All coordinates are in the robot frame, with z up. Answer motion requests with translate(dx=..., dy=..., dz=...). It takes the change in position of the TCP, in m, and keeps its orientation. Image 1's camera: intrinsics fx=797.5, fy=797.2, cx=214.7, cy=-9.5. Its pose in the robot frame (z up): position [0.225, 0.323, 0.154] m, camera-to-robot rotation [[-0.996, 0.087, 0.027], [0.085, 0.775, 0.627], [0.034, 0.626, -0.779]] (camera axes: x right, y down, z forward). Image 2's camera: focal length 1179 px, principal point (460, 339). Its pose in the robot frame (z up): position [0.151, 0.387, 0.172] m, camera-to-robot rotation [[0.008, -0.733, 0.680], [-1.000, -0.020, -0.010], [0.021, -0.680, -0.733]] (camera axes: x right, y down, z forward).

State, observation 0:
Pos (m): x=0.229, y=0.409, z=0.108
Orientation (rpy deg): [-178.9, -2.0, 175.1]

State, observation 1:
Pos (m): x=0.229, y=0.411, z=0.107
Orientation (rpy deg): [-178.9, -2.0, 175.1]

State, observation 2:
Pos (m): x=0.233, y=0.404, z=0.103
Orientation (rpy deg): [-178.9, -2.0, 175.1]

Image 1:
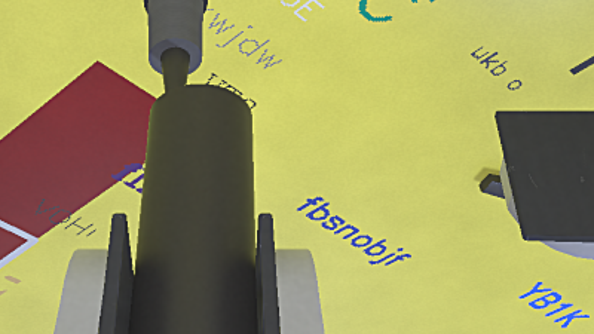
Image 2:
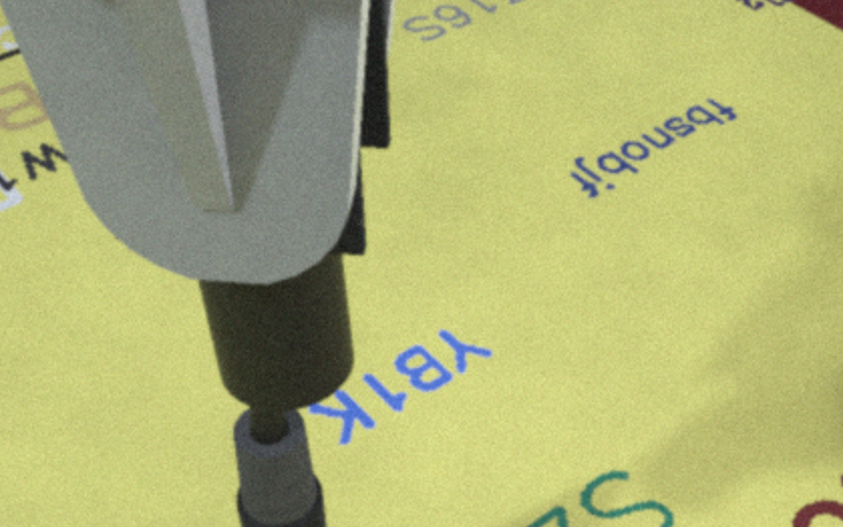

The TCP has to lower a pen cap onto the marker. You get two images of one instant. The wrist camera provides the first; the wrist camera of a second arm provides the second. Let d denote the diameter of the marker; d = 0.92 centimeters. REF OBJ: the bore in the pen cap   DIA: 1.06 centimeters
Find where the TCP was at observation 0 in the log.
x=0.229, y=0.409, z=0.108
